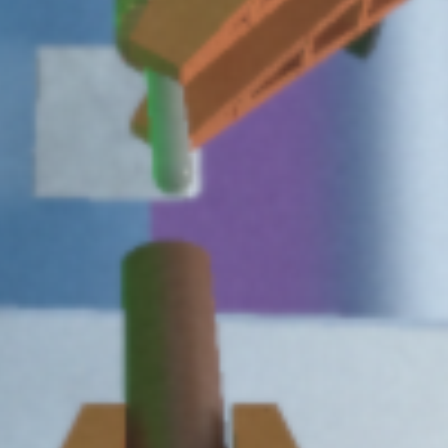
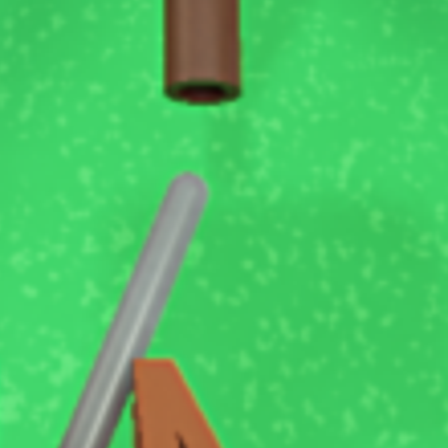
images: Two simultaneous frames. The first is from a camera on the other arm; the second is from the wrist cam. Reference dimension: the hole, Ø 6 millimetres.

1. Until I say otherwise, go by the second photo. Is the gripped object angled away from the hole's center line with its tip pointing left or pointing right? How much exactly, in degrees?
Right, 22°

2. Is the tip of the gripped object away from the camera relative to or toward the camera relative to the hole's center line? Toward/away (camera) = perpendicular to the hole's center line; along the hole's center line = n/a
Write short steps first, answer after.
The second photo: tip at (195, 174), hole at (202, 93)
The first photo: tip at (174, 186), hole at (165, 263)
Let g be the gap along the axis, d the offset away from the second photo's camera, and s the offset to the right in the second photo
s ≈ -0.9 mm
In the second photo it looks 9.5 mm out along the axis: 0.94 g + 0.33 d = 9.5
In the first photo it looks 1.6 mm across the axis (right is positive): -0.98 d + 0.17 s = 1.6
Solving: g = 10.7 mm, d = -1.8 mm
Answer: Toward
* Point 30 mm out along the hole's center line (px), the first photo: (153, 56)
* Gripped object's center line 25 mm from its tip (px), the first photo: (164, 84)
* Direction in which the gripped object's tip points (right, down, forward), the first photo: [0.06, 0.40, -0.92]
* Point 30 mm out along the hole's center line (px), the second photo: (205, 352)
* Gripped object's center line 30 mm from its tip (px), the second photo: (90, 429)
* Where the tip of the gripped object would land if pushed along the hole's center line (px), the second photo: (194, 88)
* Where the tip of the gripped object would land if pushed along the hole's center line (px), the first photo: (180, 267)
